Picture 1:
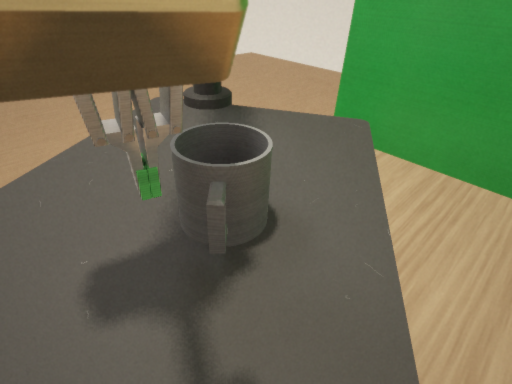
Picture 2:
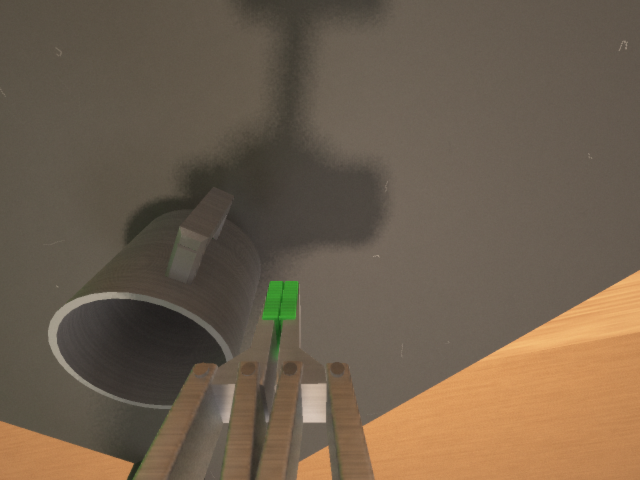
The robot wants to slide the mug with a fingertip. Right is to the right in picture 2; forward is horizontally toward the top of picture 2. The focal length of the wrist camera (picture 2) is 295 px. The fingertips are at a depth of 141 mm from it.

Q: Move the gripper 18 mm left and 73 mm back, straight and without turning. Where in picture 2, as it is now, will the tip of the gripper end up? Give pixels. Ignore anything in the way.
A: [263, 392]

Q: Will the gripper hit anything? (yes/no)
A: no

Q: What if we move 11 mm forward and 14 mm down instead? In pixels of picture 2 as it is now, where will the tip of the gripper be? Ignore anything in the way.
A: [287, 264]
